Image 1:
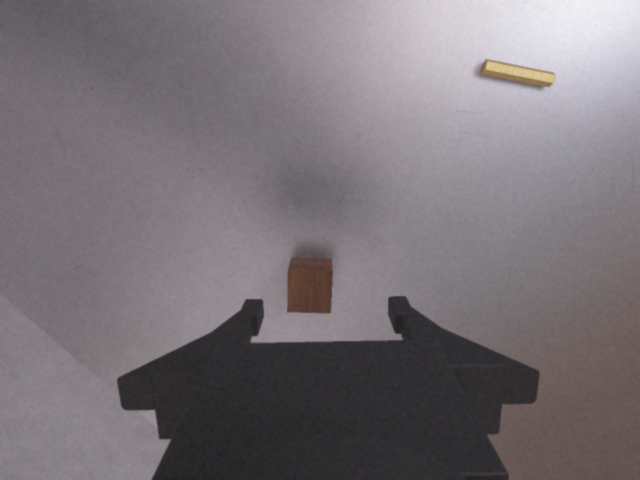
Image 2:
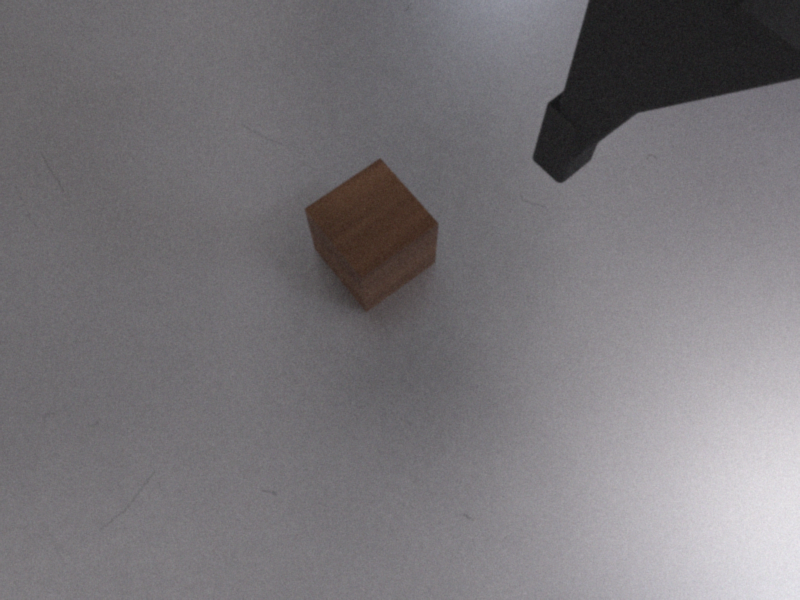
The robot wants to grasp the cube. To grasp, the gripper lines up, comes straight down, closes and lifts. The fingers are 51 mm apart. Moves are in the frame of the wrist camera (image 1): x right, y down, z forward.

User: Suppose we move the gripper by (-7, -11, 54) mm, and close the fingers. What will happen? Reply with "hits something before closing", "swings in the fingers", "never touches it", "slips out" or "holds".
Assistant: never touches it

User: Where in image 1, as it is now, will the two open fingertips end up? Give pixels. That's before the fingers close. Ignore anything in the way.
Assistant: (263, 272) and (357, 270)
